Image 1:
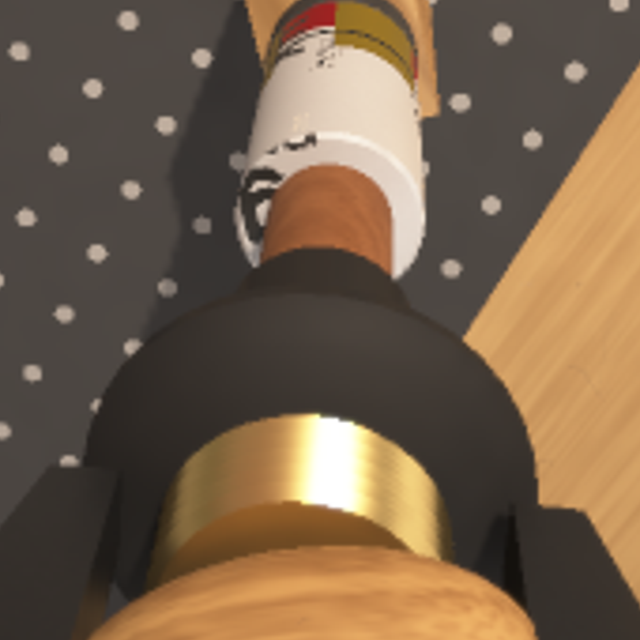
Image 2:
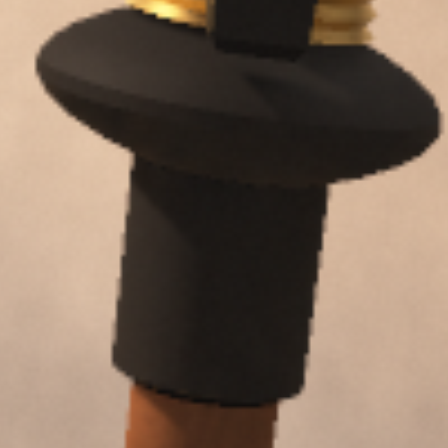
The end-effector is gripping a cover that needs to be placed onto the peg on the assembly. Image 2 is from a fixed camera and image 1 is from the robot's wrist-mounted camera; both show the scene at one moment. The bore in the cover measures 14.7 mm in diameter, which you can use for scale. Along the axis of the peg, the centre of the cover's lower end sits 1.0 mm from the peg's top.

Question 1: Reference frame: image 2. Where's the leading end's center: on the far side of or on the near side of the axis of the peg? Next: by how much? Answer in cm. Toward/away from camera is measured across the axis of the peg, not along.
near side, 0.01 cm

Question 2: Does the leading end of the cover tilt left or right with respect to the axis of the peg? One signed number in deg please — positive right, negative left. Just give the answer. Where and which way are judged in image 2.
0

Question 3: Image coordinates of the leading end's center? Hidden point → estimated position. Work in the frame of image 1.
[320, 329]

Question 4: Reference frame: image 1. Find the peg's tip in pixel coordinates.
[321, 324]

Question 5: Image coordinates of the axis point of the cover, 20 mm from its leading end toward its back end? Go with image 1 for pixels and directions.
[311, 447]

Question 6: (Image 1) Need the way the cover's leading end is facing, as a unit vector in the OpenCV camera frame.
[0.06, -0.31, 0.95]

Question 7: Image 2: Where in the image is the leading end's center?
[207, 376]

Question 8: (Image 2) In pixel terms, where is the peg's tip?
[206, 387]

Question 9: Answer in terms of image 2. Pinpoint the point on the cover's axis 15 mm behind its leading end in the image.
[226, 218]

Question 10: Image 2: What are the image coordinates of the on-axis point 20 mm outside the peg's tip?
[231, 175]

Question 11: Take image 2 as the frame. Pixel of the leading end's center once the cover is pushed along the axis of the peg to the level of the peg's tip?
[206, 387]

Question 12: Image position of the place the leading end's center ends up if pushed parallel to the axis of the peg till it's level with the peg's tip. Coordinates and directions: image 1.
[320, 324]

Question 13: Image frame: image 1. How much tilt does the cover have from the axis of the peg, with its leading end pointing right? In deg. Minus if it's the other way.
0
